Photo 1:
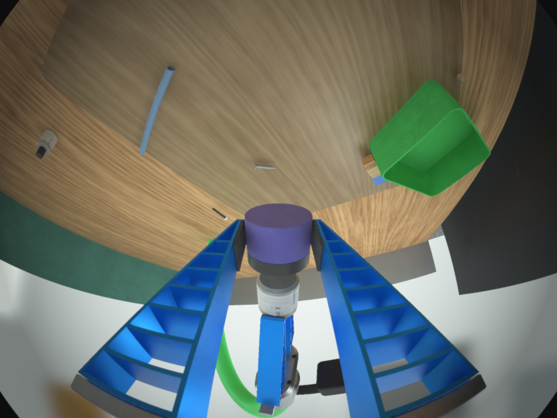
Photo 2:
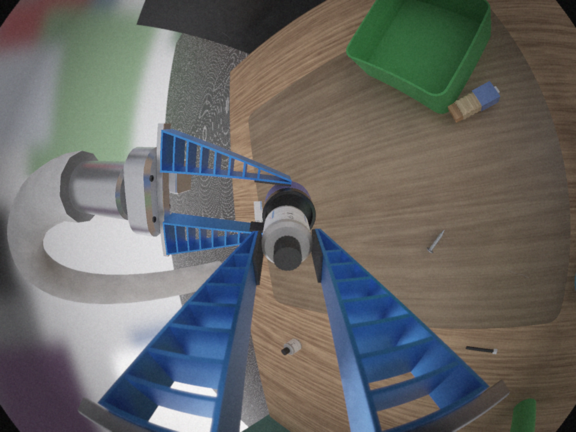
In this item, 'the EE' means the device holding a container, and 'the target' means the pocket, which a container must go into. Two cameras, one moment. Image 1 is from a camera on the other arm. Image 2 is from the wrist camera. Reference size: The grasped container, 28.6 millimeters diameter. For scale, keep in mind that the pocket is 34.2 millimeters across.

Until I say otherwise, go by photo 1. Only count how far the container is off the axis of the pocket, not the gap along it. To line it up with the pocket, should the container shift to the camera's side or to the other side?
the other side
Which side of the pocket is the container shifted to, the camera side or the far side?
The camera side, 2.3 mm.
